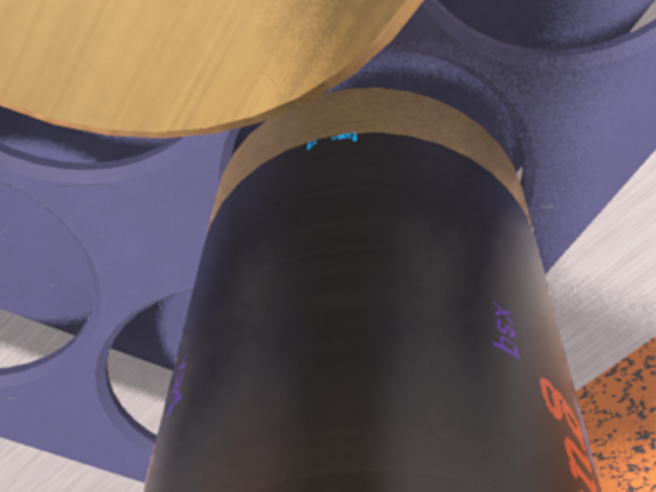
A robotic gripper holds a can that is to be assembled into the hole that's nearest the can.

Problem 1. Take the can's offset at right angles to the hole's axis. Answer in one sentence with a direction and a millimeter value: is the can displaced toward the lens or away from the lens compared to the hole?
It is displaced 1 mm toward the lens.

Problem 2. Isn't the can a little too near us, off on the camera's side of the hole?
Yes

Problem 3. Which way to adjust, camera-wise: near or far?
Far.

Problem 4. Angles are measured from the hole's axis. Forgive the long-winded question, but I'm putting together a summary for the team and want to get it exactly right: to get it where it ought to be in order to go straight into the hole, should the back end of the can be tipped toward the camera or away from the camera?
Away

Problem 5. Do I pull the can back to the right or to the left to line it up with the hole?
right

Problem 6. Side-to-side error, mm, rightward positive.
-2 mm
